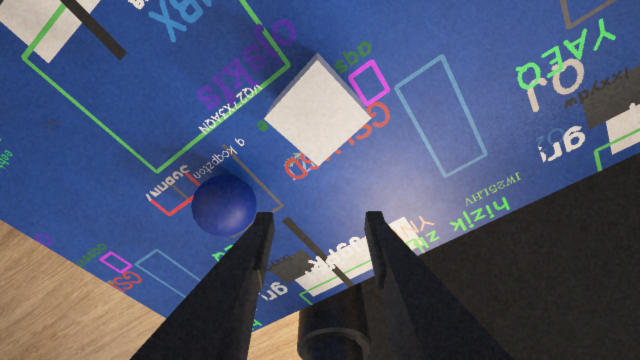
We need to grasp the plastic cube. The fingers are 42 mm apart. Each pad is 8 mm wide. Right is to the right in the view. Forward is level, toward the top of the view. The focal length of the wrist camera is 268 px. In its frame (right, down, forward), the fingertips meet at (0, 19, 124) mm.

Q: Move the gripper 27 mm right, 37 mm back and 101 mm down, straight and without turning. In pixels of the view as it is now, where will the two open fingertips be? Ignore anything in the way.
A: (325, 180) and (374, 180)

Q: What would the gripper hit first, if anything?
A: The table

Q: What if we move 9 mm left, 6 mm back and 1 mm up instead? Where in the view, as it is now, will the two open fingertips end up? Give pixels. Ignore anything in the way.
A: (255, 232) and (345, 231)

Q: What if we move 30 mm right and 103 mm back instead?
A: (333, 344) and (397, 344)
